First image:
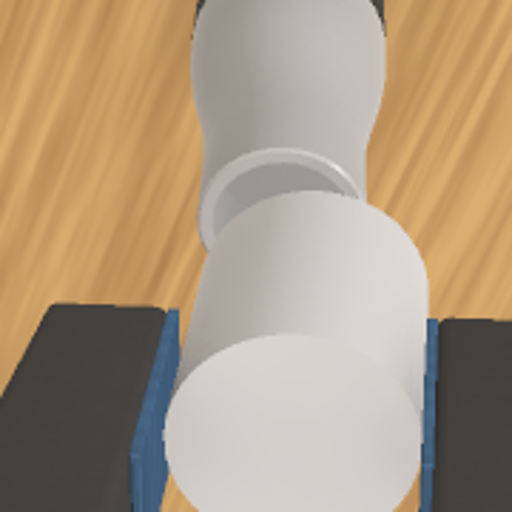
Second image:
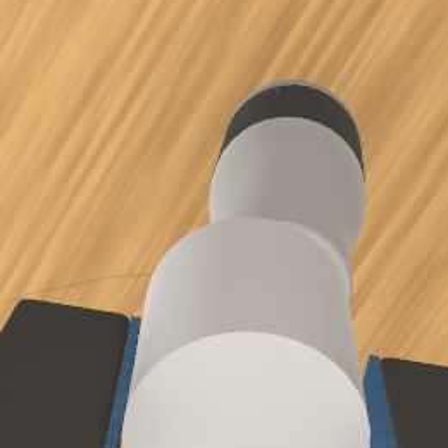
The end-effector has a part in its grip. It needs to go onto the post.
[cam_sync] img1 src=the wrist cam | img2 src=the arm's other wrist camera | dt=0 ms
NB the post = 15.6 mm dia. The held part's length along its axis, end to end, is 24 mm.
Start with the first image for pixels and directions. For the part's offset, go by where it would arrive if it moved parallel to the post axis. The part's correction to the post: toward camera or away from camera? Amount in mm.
Toward camera, 1 mm.

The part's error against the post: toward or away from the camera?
Away

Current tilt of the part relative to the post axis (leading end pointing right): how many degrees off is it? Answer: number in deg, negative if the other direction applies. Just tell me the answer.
4

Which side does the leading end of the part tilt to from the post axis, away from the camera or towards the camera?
away

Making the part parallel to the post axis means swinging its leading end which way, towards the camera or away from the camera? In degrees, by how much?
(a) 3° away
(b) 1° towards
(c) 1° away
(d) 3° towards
d
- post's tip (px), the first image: [282, 222]
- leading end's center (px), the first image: [315, 288]
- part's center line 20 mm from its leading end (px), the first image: [297, 417]
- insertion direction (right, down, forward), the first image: [-0.11, -0.49, 0.86]
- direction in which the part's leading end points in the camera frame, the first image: [-0.04, -0.44, 0.90]
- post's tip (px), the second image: [279, 291]
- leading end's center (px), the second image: [247, 310]
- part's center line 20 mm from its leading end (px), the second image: [246, 417]
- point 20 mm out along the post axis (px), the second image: [271, 373]
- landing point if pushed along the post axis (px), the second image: [252, 276]
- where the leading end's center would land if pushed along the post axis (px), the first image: [316, 233]
